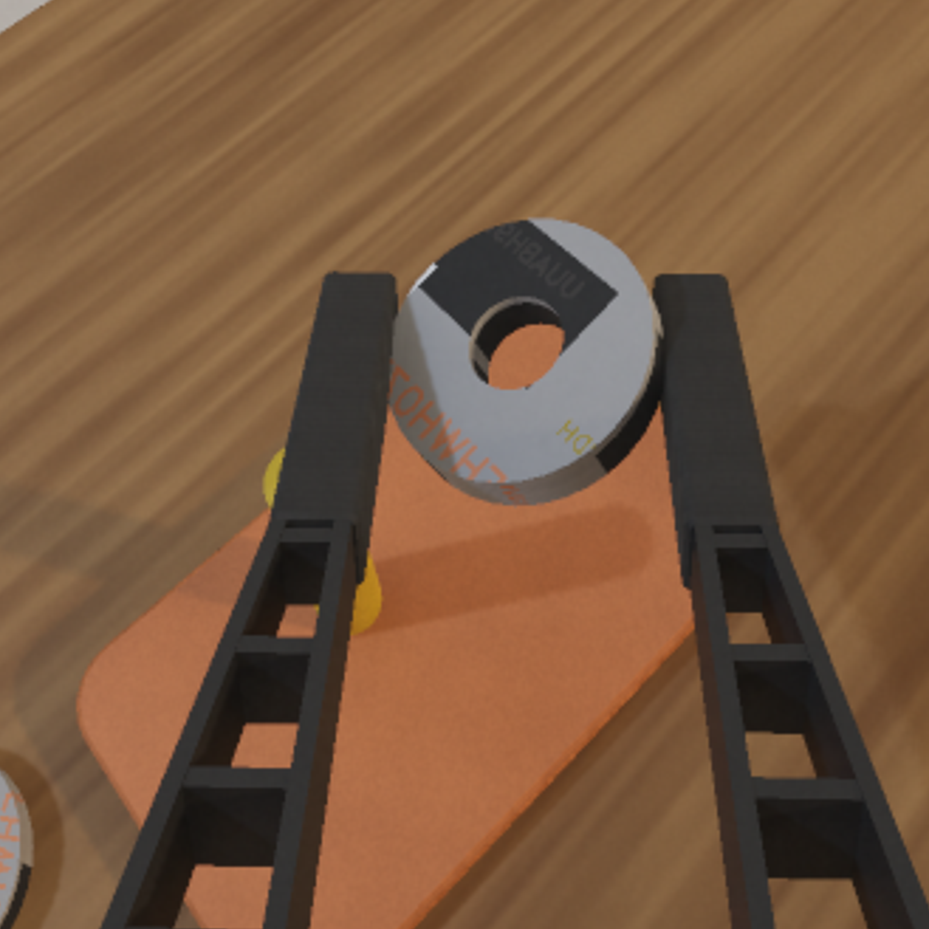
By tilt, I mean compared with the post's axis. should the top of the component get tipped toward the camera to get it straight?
yes
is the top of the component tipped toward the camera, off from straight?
no
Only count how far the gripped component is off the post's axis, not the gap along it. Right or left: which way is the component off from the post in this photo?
It's off to the right.
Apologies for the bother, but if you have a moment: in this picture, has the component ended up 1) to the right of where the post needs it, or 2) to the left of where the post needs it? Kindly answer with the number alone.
1
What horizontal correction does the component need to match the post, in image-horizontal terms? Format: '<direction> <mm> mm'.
left 31.1 mm
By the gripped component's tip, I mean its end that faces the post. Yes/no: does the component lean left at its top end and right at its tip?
yes
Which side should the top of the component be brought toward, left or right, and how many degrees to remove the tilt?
Right, 17°
